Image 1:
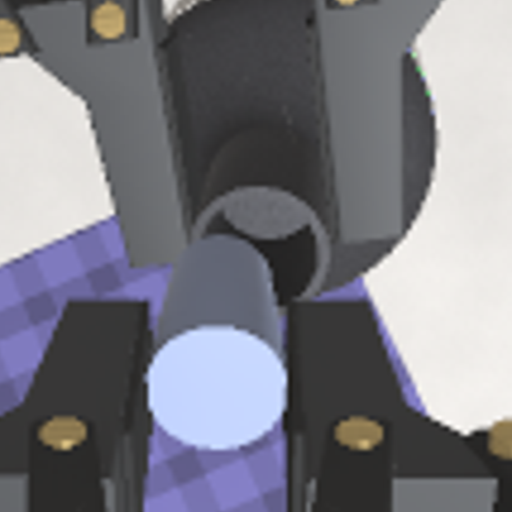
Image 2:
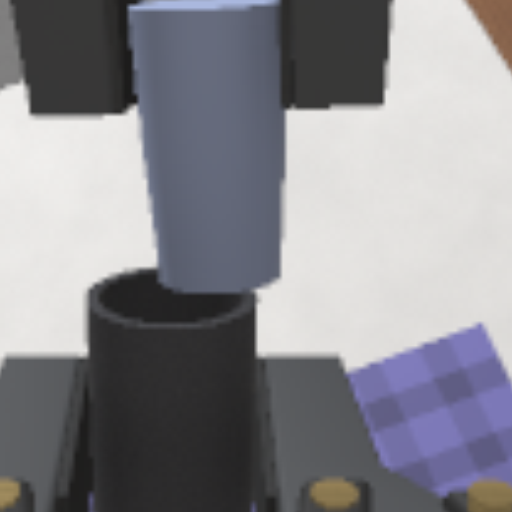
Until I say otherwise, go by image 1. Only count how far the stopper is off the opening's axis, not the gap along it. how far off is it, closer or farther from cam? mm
farther, 4.3 mm
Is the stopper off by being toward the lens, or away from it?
Away from the lens, 4.3 mm.
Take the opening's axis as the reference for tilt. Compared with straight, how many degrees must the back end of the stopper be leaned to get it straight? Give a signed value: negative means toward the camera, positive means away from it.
-2.9°
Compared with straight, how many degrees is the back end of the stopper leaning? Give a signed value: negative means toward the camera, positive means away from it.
+2.9°
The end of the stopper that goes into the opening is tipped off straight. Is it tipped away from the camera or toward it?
toward
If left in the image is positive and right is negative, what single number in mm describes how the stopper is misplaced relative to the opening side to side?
+4.6 mm
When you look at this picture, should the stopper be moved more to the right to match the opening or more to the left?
right
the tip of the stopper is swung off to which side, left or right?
left
